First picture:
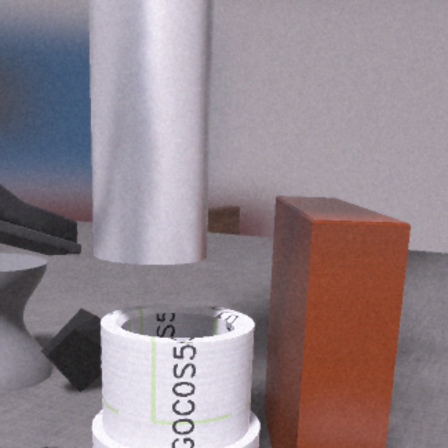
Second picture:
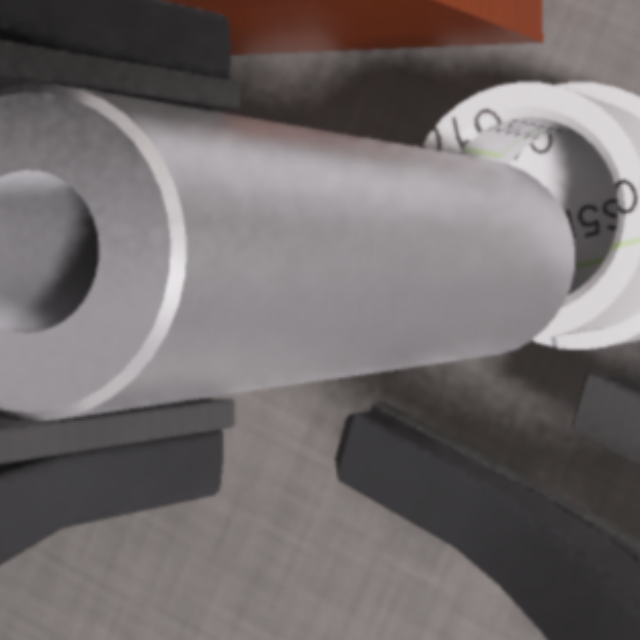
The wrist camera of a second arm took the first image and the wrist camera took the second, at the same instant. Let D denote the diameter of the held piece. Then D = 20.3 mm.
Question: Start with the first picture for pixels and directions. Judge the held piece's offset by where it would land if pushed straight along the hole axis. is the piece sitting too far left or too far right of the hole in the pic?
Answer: too far left
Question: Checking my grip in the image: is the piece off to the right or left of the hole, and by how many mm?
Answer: Left, 5.1 mm
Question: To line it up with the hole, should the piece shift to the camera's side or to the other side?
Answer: the camera's side
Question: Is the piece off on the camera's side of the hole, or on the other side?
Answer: the other side
